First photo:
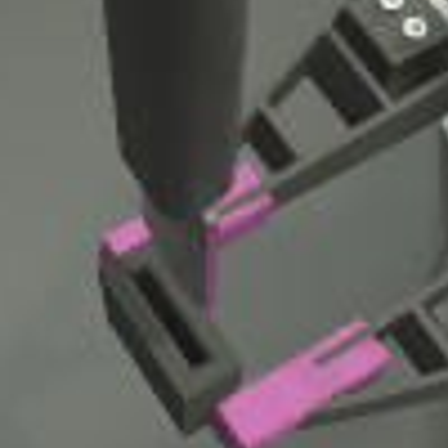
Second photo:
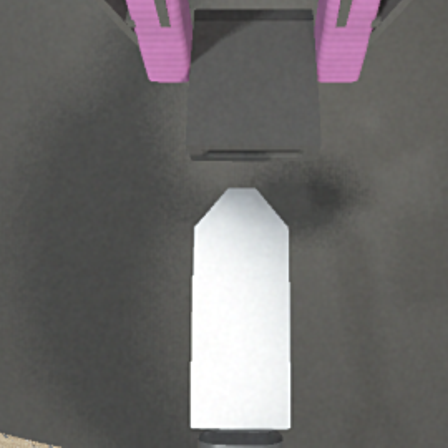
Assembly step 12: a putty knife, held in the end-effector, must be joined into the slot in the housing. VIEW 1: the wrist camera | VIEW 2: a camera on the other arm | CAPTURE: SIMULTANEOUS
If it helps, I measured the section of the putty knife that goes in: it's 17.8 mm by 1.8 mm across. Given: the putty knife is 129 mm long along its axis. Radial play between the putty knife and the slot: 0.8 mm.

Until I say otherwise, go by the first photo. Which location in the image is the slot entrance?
(169, 315)
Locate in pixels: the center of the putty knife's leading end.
(178, 279)
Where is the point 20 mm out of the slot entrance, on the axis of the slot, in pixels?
(167, 279)
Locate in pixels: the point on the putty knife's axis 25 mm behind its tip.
(177, 226)
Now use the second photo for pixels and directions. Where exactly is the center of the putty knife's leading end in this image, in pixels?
(242, 189)
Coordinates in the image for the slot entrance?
(253, 153)
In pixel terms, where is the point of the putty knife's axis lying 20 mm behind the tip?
(241, 289)
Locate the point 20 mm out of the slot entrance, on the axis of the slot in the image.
(253, 248)
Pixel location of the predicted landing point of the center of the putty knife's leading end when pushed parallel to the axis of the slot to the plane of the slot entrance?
(242, 149)
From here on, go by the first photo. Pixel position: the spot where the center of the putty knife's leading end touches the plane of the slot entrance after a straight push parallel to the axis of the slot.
(178, 295)
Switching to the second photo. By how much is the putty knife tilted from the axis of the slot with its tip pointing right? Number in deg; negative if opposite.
0
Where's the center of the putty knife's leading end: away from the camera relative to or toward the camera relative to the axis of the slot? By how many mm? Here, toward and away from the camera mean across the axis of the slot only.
3.2 mm toward
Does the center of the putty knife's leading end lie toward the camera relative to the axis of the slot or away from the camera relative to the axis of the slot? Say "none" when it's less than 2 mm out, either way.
toward
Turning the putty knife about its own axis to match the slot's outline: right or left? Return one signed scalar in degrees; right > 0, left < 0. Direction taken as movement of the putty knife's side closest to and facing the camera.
0
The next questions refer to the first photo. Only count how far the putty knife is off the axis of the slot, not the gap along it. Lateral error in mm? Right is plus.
1.7 mm
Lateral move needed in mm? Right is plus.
-1.7 mm
